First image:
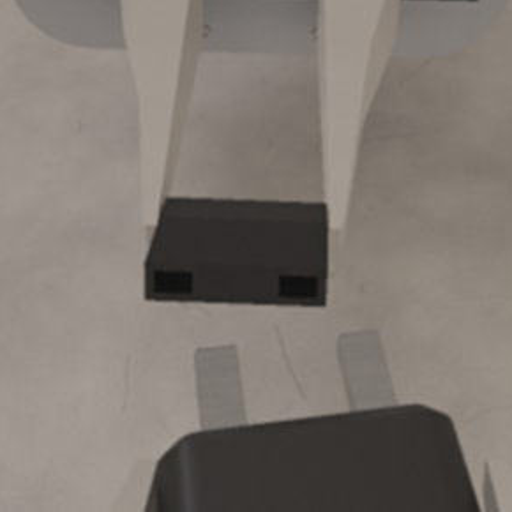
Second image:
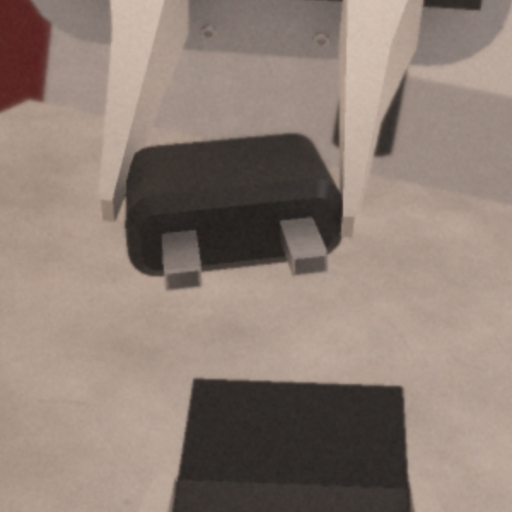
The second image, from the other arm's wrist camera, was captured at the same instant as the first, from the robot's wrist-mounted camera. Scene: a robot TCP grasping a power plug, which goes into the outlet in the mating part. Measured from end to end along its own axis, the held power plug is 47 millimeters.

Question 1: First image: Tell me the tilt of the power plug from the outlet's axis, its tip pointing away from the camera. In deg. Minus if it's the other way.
-20

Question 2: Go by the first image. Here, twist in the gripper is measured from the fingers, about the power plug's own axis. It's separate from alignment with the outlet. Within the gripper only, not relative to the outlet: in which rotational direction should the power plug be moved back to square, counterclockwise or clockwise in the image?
Counterclockwise

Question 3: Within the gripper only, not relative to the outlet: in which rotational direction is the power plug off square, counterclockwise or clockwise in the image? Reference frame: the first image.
Clockwise

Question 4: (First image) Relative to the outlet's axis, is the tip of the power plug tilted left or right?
left

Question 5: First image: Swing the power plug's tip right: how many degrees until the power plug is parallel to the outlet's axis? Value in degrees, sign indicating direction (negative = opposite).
13

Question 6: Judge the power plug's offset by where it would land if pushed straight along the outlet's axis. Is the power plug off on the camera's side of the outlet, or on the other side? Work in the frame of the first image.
the camera's side

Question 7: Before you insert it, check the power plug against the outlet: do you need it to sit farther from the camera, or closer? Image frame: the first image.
Farther

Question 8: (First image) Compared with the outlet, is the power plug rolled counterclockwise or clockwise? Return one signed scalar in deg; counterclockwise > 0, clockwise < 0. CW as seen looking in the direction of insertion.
-1

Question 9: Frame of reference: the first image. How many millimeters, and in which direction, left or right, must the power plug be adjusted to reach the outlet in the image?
9 mm, left
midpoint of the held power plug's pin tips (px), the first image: (287, 345)
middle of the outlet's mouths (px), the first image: (235, 284)
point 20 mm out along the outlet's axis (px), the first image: (224, 355)
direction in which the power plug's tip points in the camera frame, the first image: [-0.20, -0.62, 0.76]
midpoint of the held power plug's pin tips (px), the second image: (247, 272)
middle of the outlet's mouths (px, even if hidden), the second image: (297, 397)
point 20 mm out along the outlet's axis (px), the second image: (302, 296)
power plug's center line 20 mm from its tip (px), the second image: (235, 223)
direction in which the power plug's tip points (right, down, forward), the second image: [0.17, 0.26, -0.95]
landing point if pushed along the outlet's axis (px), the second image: (235, 381)
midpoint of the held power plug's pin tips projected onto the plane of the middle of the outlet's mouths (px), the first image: (291, 268)

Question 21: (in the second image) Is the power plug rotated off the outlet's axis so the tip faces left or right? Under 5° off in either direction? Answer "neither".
right

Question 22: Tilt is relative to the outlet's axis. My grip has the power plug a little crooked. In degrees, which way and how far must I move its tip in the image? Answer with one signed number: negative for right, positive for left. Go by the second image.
10°
